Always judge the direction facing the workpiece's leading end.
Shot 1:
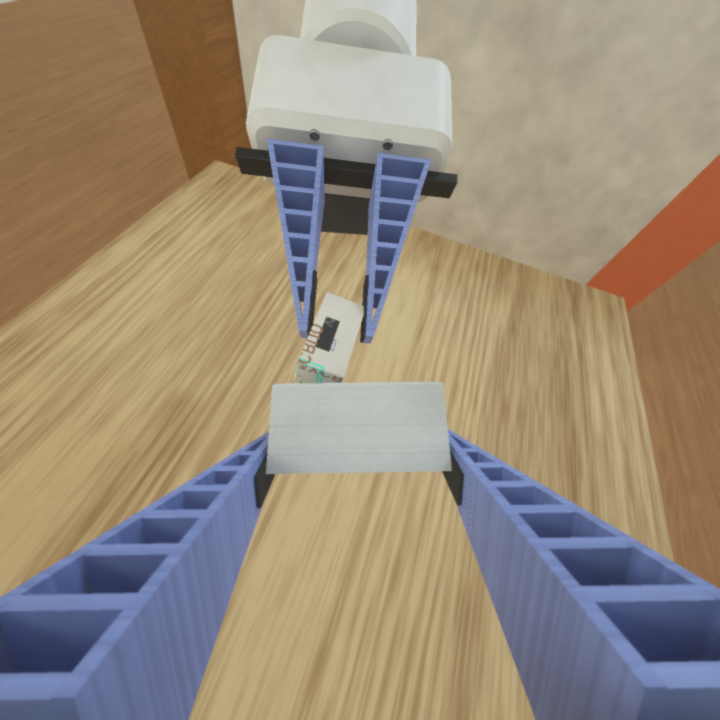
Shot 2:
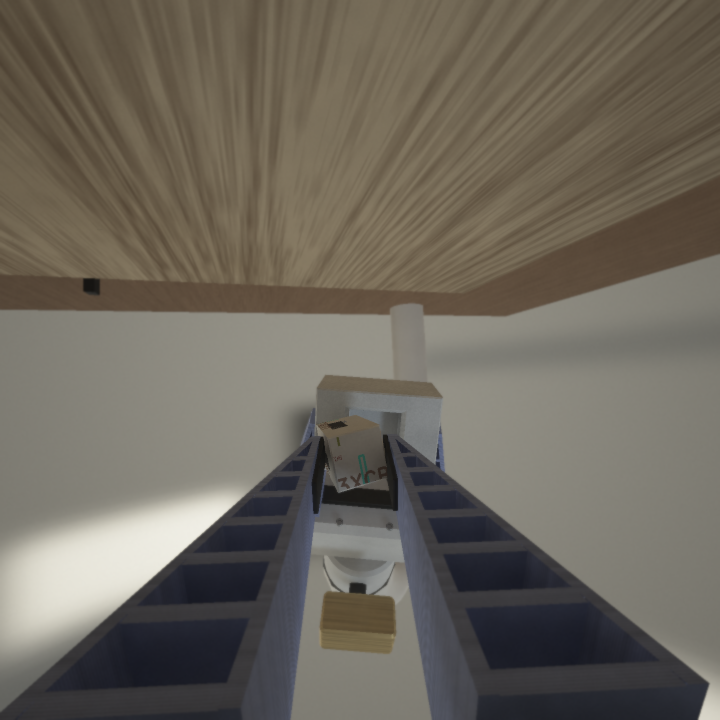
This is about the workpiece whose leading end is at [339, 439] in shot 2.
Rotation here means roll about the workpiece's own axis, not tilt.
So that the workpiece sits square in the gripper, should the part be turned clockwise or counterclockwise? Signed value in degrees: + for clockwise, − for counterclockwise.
-10
